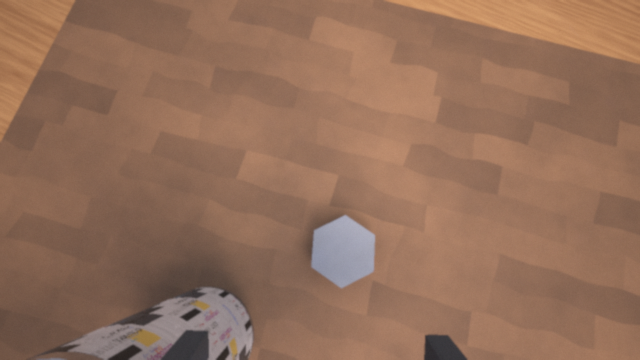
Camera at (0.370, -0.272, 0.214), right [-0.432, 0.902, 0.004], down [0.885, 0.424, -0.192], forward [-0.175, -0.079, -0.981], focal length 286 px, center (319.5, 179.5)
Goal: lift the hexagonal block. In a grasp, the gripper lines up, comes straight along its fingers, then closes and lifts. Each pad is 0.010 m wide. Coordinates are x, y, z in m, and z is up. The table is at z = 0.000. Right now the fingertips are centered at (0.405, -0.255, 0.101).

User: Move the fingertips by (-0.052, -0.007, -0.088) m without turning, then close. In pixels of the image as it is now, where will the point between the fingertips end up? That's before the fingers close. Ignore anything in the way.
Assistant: (341, 220)

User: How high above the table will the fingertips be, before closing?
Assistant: 0.013 m

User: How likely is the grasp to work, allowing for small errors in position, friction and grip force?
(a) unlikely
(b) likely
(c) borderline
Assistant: a

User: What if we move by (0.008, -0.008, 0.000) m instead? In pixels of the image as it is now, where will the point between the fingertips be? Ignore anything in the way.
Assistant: (287, 357)

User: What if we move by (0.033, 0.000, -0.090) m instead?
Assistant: (295, 344)
